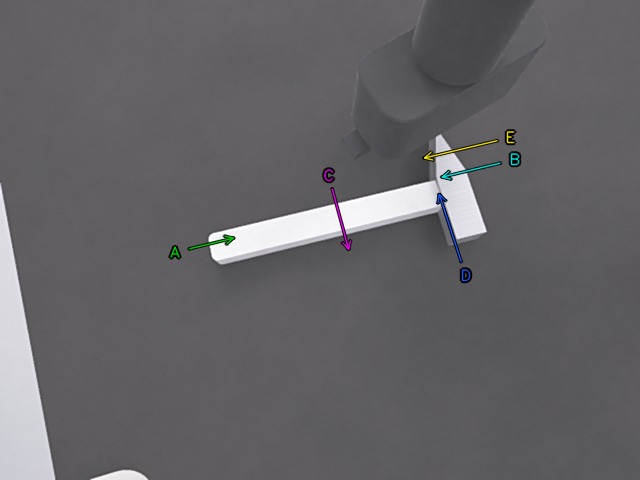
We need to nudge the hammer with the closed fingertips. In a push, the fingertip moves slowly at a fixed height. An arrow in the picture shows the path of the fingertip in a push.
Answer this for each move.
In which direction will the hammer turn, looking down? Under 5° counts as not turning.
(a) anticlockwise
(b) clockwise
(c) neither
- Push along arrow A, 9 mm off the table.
c
